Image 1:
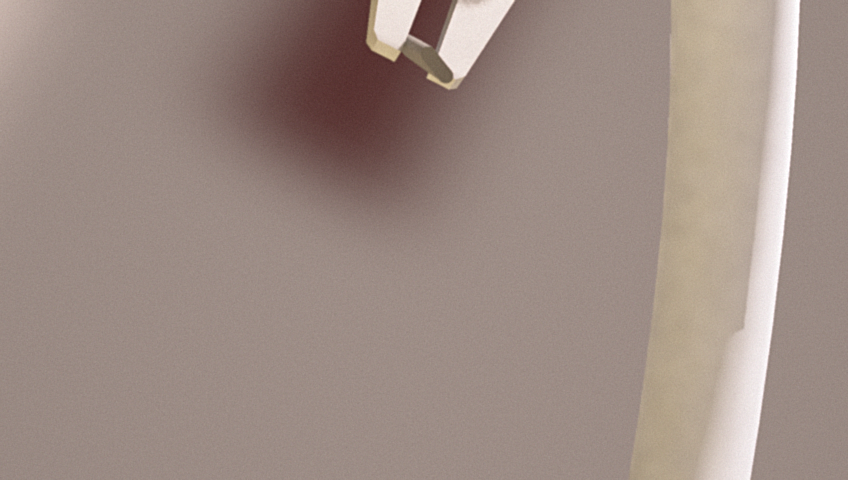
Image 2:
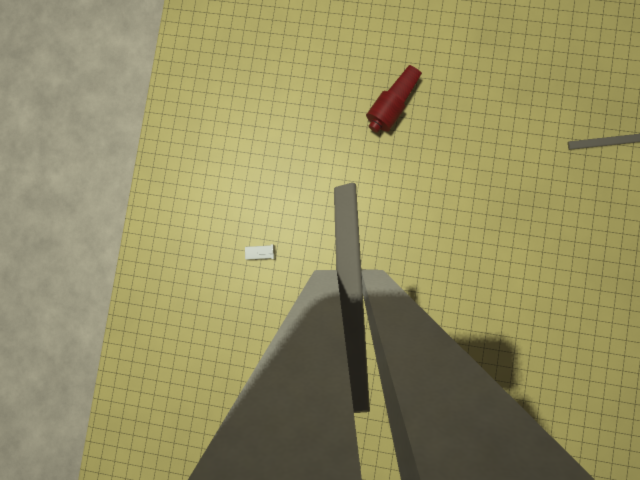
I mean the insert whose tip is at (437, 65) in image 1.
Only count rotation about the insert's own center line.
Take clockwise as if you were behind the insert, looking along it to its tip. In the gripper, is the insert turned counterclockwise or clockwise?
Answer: Counterclockwise
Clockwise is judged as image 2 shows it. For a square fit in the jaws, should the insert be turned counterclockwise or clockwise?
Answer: Clockwise
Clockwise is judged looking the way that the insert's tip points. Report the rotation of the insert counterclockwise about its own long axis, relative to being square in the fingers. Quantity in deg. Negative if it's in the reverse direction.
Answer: 23.7
